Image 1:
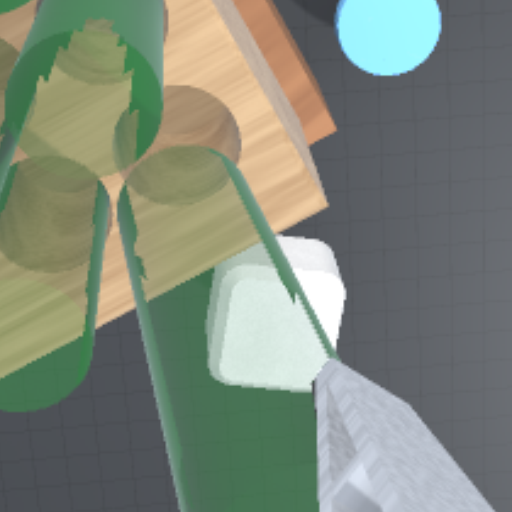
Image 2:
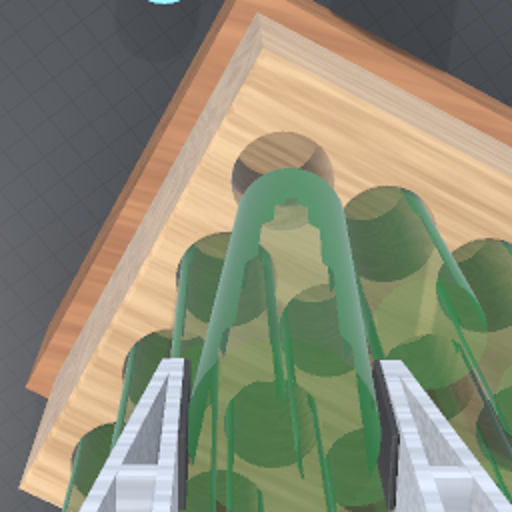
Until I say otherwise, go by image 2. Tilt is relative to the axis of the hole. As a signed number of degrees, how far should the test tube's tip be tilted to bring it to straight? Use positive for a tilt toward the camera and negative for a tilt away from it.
+6.4°
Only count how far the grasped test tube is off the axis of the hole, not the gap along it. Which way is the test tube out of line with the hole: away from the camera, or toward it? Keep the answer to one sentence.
It is out of line toward the camera.
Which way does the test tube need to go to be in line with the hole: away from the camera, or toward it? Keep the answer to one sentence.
It needs to go away from the camera.
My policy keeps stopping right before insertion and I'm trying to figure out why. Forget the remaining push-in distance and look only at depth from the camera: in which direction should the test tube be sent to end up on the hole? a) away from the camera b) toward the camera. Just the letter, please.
a
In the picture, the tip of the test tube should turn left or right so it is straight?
left
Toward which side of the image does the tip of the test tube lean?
Right
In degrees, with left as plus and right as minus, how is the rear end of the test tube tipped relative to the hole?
+3.3°
